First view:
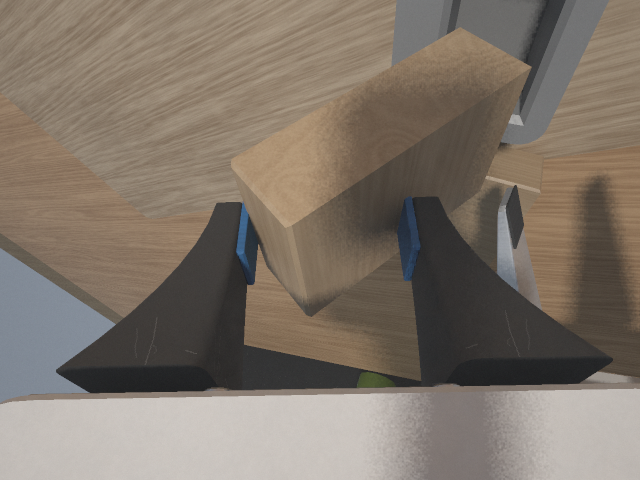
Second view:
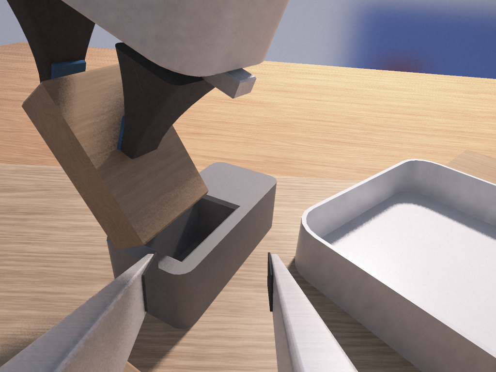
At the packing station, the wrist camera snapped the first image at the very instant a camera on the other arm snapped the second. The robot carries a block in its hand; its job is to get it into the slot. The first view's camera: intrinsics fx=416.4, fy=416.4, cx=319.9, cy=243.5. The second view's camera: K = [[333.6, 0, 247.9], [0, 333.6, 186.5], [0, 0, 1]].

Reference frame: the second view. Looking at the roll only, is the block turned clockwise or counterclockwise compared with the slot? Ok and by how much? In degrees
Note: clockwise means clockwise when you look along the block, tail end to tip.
clockwise, 1.9°
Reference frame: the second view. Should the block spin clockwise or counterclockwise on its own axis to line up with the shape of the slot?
counterclockwise
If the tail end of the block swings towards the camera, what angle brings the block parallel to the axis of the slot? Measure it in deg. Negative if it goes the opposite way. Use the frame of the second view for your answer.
21.2
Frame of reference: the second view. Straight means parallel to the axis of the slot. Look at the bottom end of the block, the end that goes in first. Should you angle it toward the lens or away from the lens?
away
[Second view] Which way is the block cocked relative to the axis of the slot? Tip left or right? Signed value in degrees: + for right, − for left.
25.6
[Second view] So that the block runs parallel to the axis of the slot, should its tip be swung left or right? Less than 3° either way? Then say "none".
left
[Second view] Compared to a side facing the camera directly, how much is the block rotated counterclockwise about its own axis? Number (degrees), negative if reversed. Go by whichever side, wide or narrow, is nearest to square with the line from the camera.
35.1
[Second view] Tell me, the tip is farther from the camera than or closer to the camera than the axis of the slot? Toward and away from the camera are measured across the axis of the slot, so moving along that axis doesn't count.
closer
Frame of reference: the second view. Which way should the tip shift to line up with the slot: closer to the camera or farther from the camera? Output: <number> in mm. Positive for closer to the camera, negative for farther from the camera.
-13.4
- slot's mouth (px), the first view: (497, 35)
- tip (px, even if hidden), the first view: (473, 117)
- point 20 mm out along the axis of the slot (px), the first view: (487, 78)
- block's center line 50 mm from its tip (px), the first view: (337, 208)
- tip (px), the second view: (166, 219)
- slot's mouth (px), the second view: (190, 221)
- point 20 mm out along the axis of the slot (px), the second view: (189, 189)
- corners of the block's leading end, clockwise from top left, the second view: (120, 249), (182, 201), (207, 193), (145, 244)
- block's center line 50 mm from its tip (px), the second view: (108, 122)
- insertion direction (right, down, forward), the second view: [-0.05, 0.86, 0.50]
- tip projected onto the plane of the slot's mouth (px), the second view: (168, 239)
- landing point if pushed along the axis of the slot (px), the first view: (479, 92)
